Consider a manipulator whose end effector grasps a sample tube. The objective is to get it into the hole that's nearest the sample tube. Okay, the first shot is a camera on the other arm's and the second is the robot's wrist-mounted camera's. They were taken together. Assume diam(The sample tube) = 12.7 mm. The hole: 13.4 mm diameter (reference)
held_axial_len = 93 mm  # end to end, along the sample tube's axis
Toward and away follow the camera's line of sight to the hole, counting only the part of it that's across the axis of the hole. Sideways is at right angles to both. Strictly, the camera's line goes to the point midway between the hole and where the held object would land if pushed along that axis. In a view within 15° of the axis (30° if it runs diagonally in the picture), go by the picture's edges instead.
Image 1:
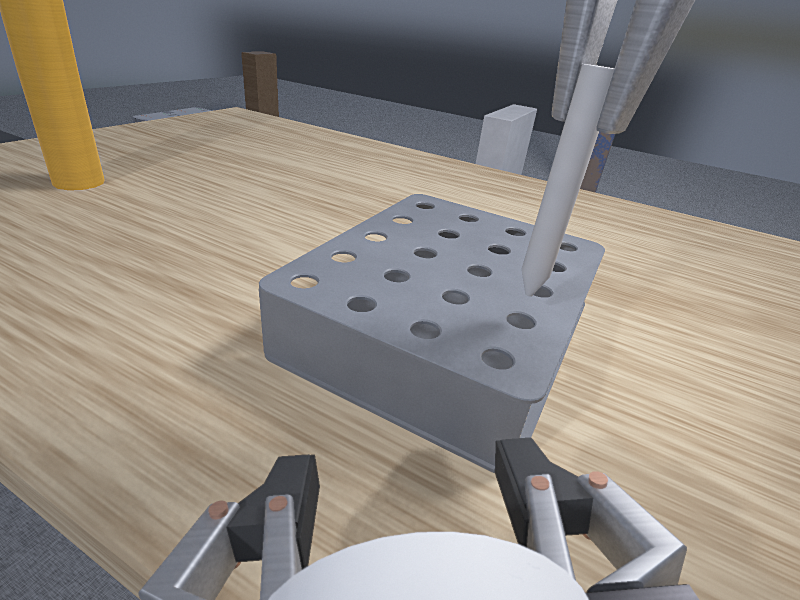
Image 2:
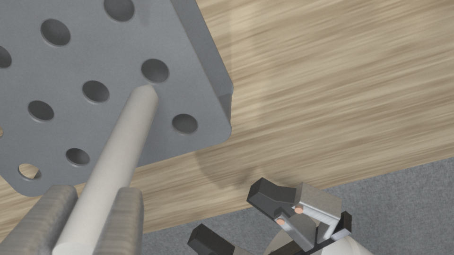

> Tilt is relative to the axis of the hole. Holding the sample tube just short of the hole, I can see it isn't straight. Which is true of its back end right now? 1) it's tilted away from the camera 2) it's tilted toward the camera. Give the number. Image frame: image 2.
2

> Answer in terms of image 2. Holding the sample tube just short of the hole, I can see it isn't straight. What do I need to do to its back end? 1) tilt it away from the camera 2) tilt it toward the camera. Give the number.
1

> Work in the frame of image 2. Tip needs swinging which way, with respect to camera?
Toward the camera.
